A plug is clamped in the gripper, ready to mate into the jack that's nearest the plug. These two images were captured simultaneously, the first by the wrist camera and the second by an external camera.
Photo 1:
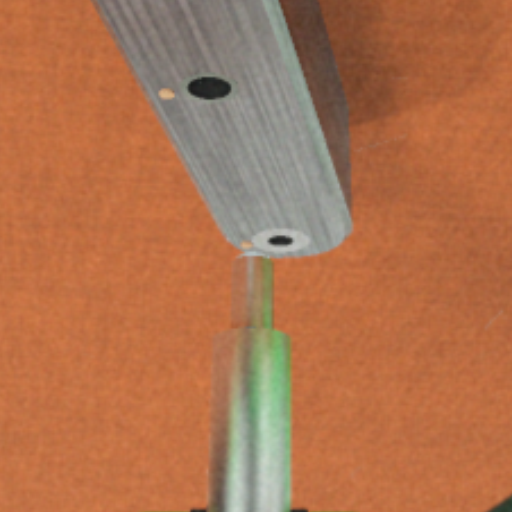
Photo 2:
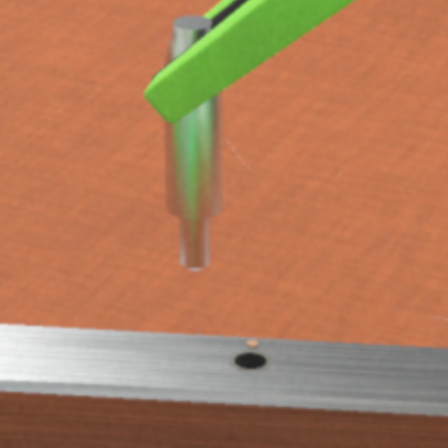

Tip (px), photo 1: x=253, y=257
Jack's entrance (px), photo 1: x=209, y=88
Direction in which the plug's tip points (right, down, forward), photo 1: [0.00, -0.89, 0.45]
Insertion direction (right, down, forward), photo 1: [-0.01, -0.88, 0.47]
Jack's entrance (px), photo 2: x=250, y=361
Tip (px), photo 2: x=195, y=265
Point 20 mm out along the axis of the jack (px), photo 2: x=252, y=258
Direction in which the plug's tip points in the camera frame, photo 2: [0.02, 0.95, 0.32]
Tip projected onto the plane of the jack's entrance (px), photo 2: x=194, y=369
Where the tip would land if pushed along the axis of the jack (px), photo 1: x=253, y=120
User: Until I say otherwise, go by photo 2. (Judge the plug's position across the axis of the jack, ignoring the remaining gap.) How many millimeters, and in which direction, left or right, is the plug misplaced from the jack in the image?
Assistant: 9.6 mm, left
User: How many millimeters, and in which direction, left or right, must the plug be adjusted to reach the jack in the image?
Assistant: 9.6 mm, right
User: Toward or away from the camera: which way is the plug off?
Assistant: Toward the camera
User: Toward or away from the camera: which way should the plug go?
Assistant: Away from the camera
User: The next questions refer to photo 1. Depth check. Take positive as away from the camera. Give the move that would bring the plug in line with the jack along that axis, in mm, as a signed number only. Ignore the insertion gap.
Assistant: -8.3
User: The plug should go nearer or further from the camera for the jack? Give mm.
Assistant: Nearer, 8.3 mm.
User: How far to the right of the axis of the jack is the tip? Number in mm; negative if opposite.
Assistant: 6.0
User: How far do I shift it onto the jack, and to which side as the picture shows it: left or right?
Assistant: 6.0 mm to the left
